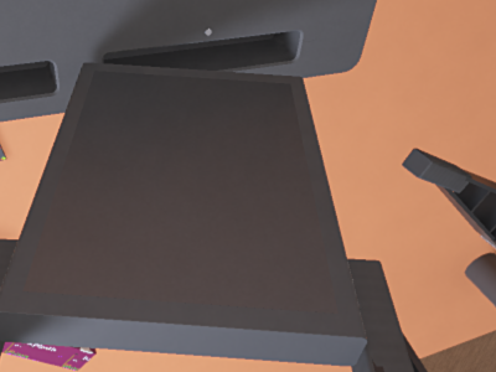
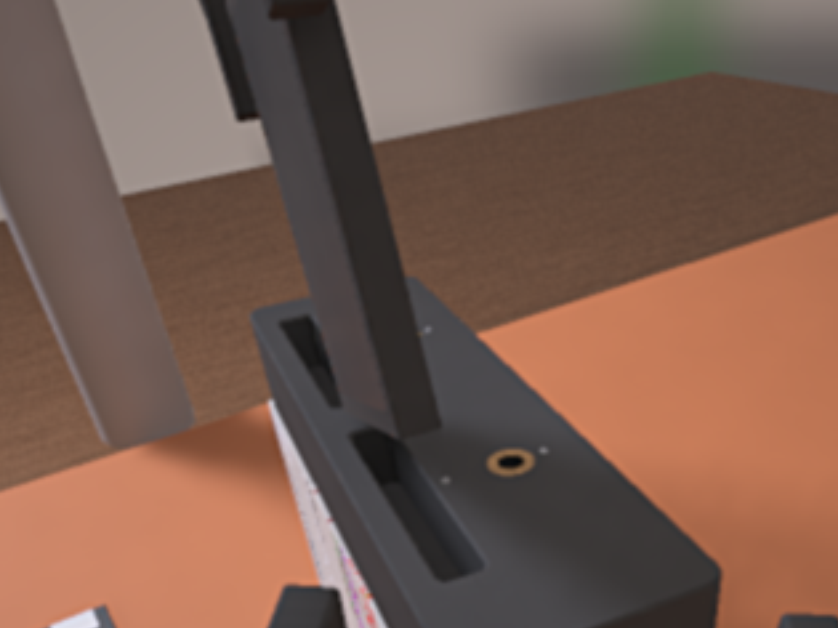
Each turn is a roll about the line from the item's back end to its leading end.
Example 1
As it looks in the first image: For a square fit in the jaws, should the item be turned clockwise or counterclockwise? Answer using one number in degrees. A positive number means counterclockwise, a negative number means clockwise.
1
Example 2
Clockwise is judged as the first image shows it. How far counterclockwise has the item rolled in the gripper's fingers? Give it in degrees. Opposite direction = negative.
-1
